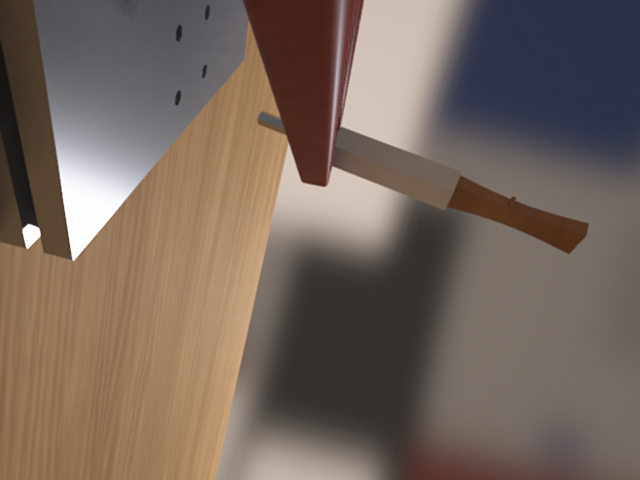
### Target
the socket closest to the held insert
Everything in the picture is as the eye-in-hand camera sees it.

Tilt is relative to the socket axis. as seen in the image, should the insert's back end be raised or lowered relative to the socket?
it should be raised.

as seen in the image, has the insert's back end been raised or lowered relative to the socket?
it's been lowered.

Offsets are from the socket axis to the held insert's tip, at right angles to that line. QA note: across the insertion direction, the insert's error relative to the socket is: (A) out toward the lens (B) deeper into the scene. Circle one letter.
B

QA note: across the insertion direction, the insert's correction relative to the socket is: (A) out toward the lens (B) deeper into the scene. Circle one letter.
A

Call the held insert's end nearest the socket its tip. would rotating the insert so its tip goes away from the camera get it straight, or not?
no
